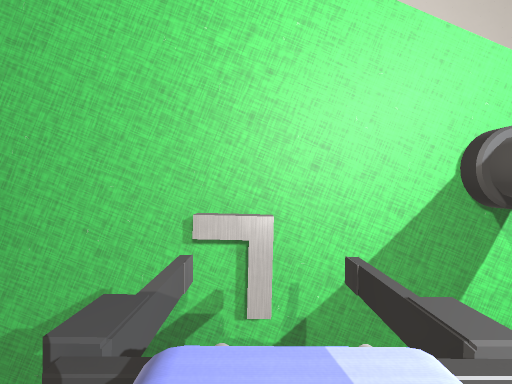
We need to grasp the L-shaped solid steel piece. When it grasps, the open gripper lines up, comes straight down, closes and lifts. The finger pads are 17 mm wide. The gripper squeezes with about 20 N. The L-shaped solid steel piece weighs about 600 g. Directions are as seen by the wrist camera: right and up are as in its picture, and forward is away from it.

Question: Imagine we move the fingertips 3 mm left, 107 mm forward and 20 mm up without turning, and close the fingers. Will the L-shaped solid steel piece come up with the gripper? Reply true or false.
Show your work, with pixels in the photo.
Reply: Open fingertips: [218, 215] and [301, 216]
Their height above the table: 5 mm
Way in: a finger hits the L-shaped solid steel piece at [216, 215].
Answer: false
